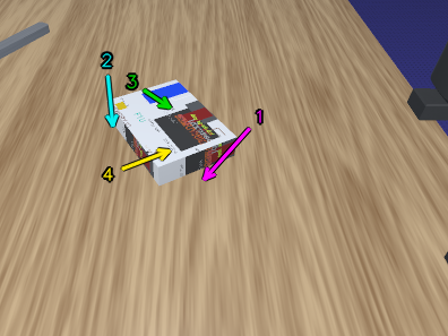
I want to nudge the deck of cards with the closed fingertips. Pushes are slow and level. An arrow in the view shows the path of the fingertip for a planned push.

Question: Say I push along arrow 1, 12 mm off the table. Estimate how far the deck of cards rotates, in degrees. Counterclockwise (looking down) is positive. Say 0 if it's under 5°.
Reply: -35
